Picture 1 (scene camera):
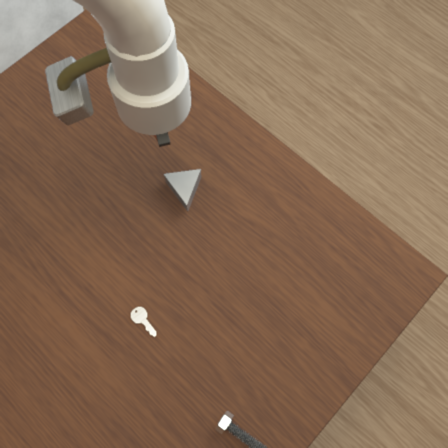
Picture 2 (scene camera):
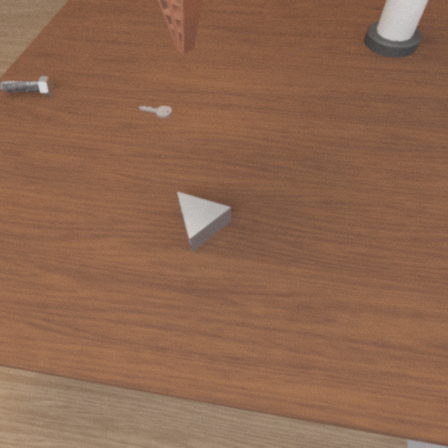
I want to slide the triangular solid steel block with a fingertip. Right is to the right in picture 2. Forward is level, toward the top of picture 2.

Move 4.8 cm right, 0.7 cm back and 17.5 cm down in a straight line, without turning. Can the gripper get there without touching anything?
Yes
